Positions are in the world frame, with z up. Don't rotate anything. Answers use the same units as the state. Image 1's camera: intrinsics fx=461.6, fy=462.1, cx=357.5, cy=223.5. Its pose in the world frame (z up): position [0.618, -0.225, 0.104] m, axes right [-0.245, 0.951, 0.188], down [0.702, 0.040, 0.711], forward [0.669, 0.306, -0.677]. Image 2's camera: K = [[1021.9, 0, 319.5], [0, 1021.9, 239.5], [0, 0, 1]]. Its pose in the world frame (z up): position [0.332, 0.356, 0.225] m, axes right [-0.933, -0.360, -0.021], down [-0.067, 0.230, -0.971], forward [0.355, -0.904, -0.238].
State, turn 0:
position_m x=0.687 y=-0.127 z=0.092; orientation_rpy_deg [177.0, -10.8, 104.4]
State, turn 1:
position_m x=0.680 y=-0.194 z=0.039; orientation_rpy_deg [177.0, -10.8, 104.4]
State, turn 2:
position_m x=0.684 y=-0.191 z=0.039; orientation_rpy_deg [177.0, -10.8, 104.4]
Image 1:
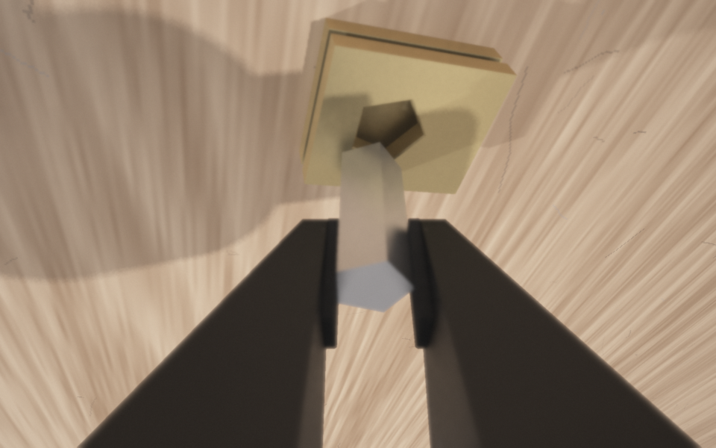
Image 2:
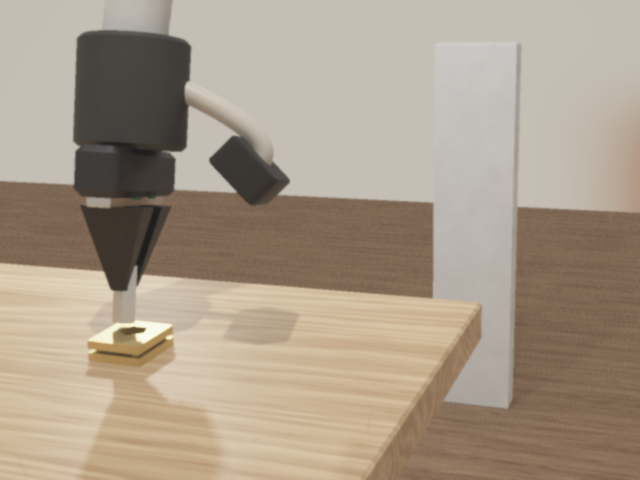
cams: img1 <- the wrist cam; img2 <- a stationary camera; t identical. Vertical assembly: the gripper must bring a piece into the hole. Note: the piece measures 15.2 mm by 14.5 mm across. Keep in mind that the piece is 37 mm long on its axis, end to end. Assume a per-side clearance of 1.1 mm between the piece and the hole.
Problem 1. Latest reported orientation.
[177.0, -10.8, 104.4]
